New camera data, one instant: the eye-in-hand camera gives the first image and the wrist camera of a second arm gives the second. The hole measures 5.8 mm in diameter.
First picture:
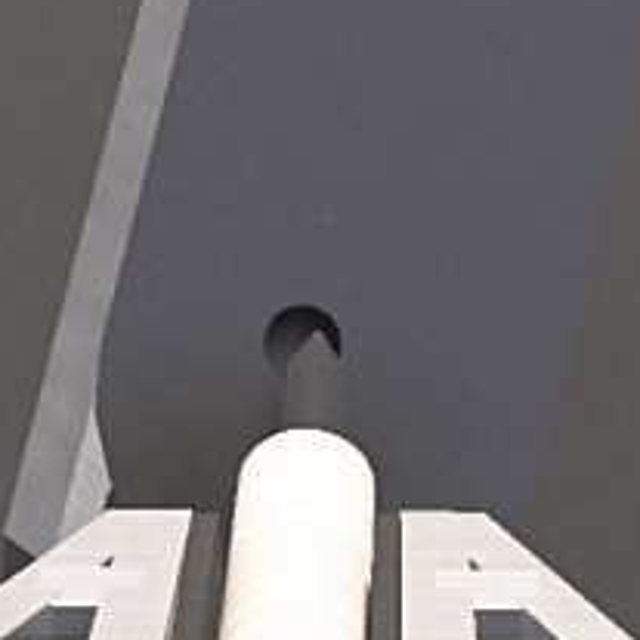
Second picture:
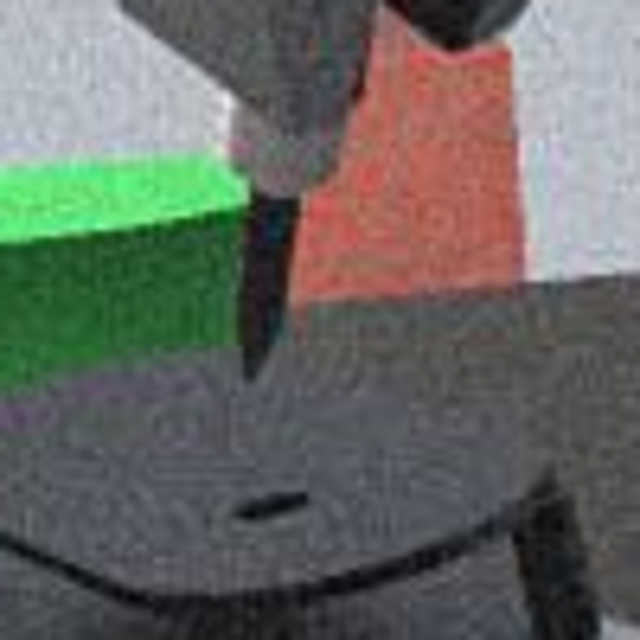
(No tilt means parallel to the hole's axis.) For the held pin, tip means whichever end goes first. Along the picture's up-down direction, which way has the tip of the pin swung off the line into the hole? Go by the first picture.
Upward
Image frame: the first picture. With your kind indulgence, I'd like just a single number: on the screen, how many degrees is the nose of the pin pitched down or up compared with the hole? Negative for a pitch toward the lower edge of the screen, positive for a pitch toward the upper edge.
+33°
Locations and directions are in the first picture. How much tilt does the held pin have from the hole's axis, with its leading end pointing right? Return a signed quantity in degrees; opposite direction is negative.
4
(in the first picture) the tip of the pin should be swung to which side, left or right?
left
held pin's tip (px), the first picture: (317, 334)
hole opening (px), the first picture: (302, 343)
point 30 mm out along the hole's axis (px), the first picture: (321, 290)
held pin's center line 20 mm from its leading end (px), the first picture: (306, 487)
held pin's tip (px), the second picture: (249, 380)
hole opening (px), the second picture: (271, 506)
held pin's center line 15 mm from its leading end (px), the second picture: (271, 216)
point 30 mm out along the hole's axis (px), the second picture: (165, 97)
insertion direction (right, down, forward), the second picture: [0.21, 0.88, 0.44]
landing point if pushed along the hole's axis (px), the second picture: (281, 503)
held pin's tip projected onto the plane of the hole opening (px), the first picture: (312, 348)
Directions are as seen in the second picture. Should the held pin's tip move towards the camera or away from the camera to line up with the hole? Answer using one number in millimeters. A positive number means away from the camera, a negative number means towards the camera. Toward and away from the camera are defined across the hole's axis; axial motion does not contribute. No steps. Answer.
-0.1
